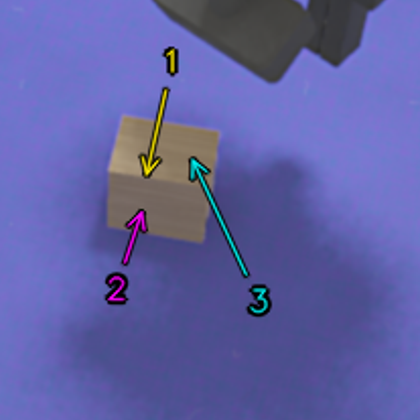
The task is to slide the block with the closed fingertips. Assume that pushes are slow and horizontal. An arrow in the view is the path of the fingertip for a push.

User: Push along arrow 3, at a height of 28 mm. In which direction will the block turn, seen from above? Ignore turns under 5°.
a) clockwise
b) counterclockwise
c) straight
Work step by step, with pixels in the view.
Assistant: The push goes from (246, 275) to (192, 160).
In the view, it goes mostly up.
The center of mass is at (162, 179). Projected to the push's height, it's at (163, 171).
The push's line passes right of the center of mass.
Pushing up, right of the center of mass, turns it counterclockwise.
Answer: b
